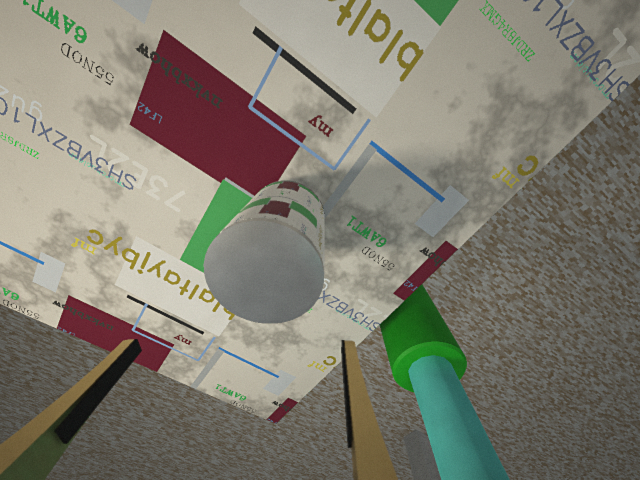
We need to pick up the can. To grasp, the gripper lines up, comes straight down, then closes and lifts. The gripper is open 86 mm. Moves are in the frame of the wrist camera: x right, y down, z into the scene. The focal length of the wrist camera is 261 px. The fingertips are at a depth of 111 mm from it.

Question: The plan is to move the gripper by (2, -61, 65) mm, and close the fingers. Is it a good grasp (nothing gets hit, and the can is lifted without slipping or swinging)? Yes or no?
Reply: No

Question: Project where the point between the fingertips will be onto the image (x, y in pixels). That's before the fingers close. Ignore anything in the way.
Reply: (271, 215)

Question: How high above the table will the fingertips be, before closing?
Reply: 80 mm
